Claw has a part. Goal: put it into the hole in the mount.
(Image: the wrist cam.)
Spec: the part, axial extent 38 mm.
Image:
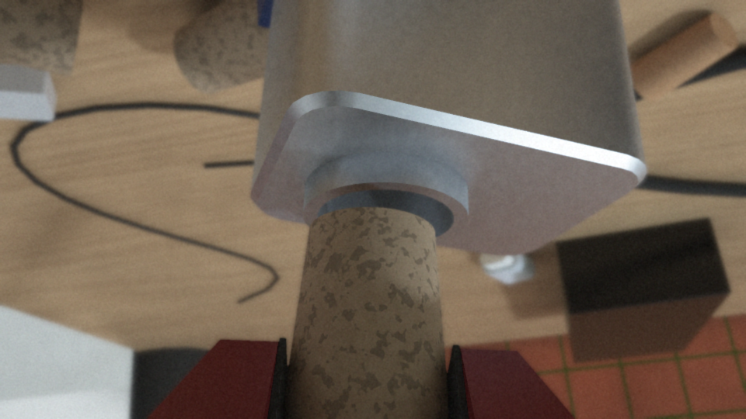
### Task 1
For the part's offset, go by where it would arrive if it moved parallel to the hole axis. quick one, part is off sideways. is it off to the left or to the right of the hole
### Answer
to the left

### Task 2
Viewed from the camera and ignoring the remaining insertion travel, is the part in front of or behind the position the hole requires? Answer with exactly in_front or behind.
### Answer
in_front
